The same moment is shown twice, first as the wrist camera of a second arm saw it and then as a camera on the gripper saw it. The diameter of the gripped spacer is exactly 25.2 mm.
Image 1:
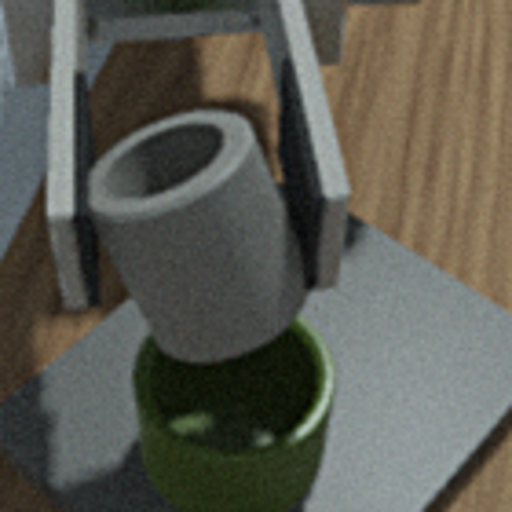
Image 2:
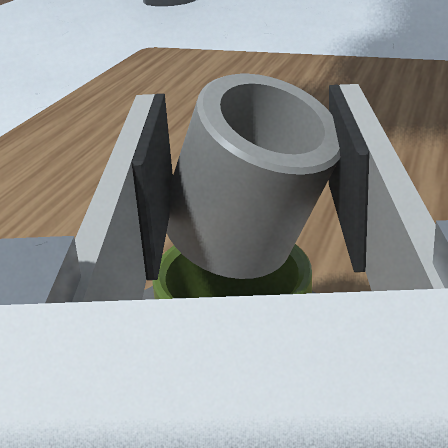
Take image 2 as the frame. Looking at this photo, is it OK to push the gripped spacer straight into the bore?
Not yet. Swing the gripped spacer's top 19° left and 16° away from the camera, pivoting on its lower end. Shift the gripped spacer 3.9 mm away from the camera. Then guide it straight in.
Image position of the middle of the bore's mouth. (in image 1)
[233, 371]
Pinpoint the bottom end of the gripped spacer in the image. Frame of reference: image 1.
[231, 301]
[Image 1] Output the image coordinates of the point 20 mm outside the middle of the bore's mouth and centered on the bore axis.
[234, 290]
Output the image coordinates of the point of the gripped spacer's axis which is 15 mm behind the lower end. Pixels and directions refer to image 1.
[193, 223]
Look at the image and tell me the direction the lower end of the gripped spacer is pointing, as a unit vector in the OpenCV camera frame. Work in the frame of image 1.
[0.36, 0.74, 0.57]
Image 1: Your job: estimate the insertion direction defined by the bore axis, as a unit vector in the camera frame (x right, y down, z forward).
[0.00, 0.63, 0.78]
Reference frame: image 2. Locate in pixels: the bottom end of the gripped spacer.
[228, 224]
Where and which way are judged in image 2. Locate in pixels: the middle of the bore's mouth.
[231, 268]
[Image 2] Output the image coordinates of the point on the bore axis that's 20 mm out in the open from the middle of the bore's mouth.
[225, 179]
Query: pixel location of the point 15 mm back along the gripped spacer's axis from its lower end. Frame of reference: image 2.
[252, 166]
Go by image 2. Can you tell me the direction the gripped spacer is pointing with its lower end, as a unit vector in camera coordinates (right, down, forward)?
[-0.27, 0.74, 0.61]
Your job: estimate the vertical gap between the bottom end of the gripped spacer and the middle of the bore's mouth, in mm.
12.6 mm
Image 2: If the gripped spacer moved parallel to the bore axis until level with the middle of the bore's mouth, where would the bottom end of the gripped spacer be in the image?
[231, 279]
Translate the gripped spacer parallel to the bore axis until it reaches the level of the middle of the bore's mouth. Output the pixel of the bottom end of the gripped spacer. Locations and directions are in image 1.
[230, 351]
